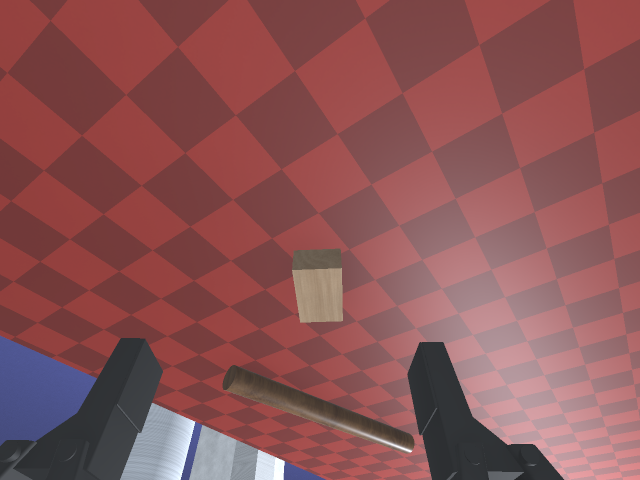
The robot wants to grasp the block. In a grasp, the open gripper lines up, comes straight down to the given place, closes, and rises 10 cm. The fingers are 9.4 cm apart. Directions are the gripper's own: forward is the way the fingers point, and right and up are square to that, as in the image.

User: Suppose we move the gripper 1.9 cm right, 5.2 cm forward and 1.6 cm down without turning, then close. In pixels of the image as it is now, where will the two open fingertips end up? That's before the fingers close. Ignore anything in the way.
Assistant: (239, 280) and (423, 283)

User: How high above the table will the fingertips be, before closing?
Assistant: 0.5 cm

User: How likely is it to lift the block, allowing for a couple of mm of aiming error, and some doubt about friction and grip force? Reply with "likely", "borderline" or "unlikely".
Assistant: likely
